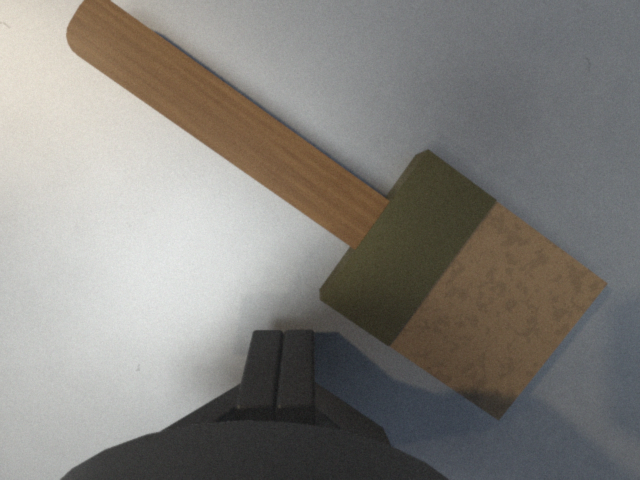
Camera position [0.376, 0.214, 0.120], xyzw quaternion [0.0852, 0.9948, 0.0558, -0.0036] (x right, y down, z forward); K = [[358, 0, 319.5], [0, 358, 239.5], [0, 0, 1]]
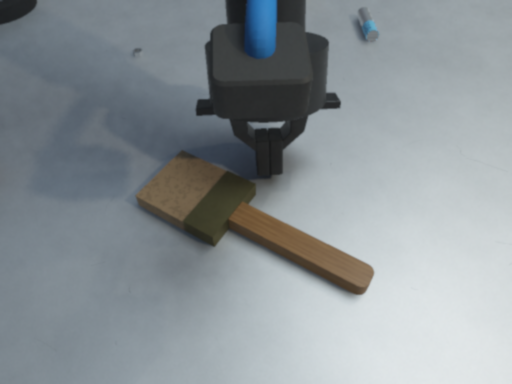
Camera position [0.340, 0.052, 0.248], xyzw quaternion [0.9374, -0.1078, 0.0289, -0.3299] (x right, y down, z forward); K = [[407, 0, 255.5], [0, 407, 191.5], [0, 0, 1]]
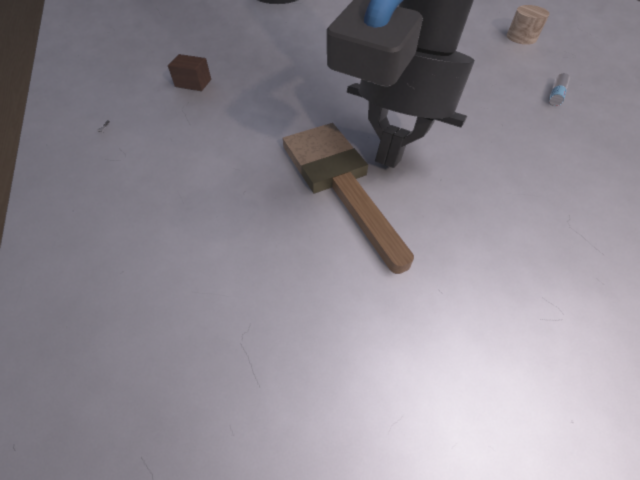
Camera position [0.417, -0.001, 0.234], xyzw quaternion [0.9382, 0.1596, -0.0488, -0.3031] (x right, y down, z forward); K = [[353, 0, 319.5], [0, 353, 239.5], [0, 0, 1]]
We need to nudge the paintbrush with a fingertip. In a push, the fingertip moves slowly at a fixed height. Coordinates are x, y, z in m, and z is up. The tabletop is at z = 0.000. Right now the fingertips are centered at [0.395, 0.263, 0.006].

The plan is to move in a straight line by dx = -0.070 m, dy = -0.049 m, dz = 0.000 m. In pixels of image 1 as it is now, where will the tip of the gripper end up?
[473, 173]

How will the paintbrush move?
It slides, and turns counterclockwise by about 35° (seen from above).
